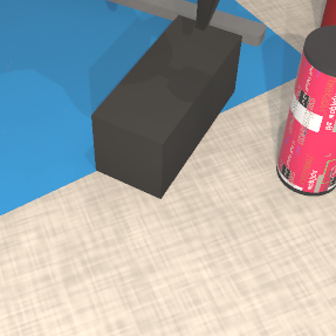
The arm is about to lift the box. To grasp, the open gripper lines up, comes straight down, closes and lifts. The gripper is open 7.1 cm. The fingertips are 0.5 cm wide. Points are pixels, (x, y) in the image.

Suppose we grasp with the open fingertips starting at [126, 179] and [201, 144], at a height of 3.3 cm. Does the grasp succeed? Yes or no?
No
